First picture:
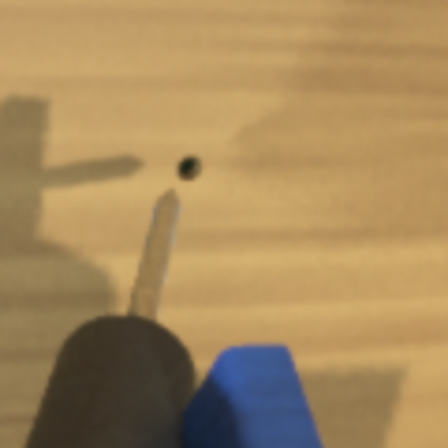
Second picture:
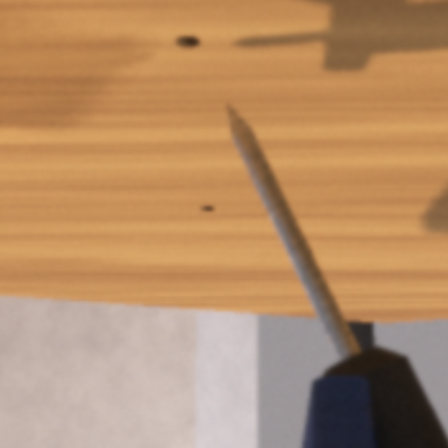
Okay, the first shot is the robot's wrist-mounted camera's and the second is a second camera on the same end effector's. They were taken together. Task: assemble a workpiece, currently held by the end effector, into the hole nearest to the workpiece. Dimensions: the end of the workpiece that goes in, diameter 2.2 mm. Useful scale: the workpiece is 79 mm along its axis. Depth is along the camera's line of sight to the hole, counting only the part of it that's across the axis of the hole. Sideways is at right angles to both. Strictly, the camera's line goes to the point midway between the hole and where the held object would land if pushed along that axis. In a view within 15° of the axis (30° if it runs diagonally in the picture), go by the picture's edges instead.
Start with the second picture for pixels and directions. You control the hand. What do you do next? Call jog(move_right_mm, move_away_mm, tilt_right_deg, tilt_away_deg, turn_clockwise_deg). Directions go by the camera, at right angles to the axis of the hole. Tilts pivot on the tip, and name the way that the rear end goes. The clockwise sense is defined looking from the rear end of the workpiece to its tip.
jog(-4.0, -0.8, -24, 2, 0)

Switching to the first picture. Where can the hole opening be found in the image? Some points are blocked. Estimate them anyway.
(189, 168)

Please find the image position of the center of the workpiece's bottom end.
(171, 189)

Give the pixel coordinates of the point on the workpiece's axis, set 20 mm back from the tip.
(143, 307)

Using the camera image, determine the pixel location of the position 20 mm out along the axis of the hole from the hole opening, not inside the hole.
(273, 281)

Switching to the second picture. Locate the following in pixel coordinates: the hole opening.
(187, 41)

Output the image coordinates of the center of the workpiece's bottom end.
(228, 104)

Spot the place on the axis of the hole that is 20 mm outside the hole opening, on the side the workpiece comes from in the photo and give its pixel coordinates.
(185, 240)

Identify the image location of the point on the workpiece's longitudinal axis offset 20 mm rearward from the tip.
(316, 287)

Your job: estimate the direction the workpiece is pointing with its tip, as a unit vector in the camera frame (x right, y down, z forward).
[-0.41, -0.89, 0.19]

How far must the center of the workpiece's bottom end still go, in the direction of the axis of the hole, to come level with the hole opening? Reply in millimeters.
6 mm

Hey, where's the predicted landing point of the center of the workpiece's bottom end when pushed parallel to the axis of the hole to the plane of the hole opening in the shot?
(228, 46)

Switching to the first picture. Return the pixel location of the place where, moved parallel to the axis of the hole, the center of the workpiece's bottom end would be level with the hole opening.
(149, 158)

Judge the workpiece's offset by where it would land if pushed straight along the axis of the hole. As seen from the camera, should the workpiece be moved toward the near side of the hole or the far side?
far

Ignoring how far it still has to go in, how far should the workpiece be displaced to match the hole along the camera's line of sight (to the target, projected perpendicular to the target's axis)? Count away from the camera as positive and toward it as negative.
+3 mm

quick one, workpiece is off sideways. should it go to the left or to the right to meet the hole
to the right

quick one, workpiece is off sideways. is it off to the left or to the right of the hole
to the left
